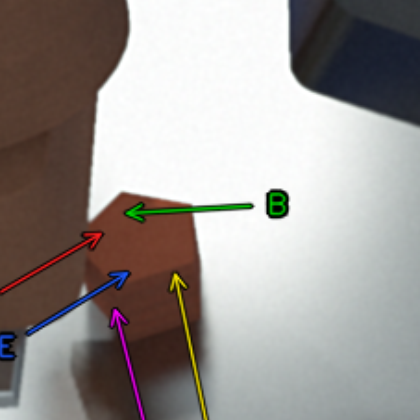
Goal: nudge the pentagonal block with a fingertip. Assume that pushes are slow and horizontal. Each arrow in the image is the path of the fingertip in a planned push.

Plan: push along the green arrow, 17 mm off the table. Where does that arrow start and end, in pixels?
From (250, 206) to (127, 213)

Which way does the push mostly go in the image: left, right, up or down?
left

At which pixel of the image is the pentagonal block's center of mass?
(145, 264)

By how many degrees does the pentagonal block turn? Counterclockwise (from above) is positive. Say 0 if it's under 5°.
45
